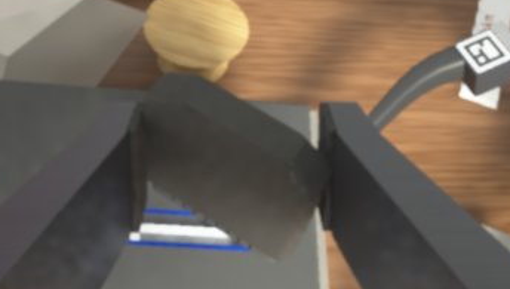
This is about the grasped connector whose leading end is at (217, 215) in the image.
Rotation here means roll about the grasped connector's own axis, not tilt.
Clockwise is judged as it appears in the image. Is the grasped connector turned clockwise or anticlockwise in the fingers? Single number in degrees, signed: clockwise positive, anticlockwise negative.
+31.7
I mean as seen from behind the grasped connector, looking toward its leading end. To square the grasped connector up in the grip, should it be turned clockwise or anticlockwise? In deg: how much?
anticlockwise, 31.7 degrees
